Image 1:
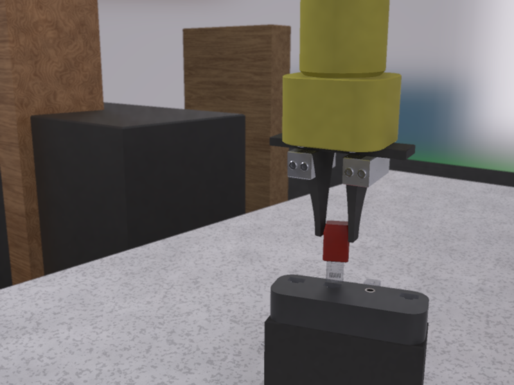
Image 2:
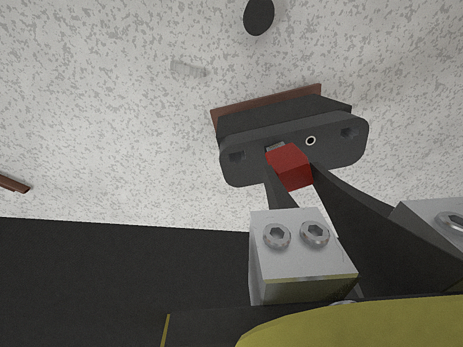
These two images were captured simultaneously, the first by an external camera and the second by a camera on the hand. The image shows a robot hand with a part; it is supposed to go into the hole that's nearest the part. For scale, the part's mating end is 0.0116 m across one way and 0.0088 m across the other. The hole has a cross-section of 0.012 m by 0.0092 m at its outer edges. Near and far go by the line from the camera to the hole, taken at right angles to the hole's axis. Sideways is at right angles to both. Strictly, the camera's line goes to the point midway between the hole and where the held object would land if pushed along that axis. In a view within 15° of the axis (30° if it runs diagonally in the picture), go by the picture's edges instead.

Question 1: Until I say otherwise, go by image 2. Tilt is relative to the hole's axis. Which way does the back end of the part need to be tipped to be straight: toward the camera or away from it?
The back end needs to be tipped away from the camera.
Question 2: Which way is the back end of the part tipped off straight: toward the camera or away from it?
The back end is tipped toward the camera.
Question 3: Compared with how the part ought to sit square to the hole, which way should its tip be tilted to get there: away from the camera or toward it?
Toward it
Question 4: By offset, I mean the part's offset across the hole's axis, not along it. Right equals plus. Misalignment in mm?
1.5 mm
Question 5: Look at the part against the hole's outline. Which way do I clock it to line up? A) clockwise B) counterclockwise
A
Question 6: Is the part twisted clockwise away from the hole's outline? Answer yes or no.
No
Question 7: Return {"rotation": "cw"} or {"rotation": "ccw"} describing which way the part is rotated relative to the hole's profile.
{"rotation": "ccw"}
